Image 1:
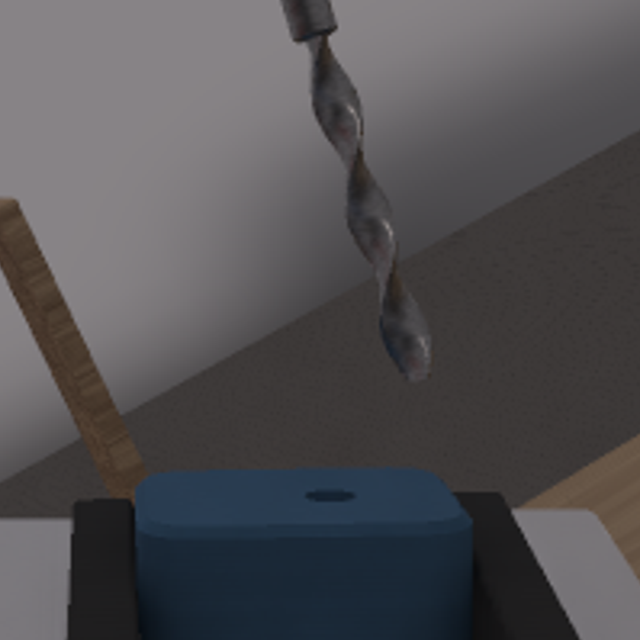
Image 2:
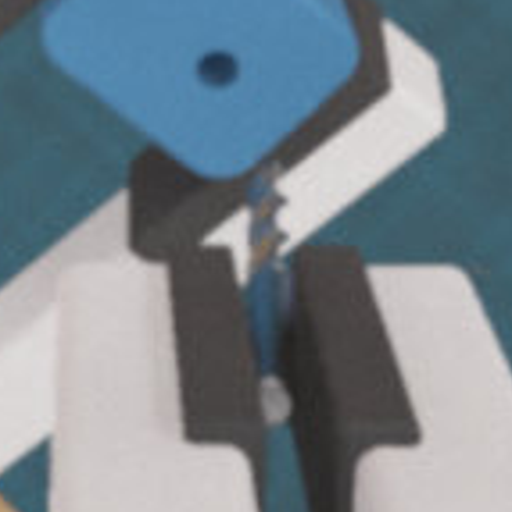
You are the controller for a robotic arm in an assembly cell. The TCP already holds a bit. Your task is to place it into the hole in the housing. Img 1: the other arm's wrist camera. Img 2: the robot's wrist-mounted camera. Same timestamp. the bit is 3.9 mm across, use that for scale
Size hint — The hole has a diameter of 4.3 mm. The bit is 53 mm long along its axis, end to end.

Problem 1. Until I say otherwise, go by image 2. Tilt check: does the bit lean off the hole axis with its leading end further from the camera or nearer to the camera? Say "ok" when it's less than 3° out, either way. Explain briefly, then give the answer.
If it were straight, the bit would be seen about 34° from end-on
It's seen about 18° from end-on
Its back end leans 34 - 18 = 16° nearer to the camera, so its leading end points further from the camera
=> Further
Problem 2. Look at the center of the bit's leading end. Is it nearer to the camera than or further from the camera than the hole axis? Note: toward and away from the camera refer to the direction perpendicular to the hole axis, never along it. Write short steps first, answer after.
Image 2: leading end at [268, 179], hole at [217, 69]
Image 1: leading end at [418, 378], hole at [329, 495]
Let g be the gap along the axis, d the offset away from image 2's camera, and s the offset to the right in image 2
s ≈ 2.4 mm
In image 2 it looks 11.2 mm out along the axis: 0.51 g + 0.86 d - 0.01 s = 11.2
In image 1 it looks 9.6 mm out along the axis: 0.97 g - 0.11 d + 0.2 s = 9.6
Solving: g = 10.2 mm, d = 7.0 mm
=> Further
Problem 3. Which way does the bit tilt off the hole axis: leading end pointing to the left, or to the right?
Right
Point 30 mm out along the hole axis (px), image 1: [327, 135]
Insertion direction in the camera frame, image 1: [0.01, 1.00, 0.08]
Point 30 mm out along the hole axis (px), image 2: [256, 244]
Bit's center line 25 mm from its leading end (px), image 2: [268, 271]
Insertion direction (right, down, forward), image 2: [-0.05, -0.43, 0.90]
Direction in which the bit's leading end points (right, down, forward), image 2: [0.08, -0.19, 0.98]
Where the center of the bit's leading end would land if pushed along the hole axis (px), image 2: [255, 123]
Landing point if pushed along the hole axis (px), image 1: [419, 499]
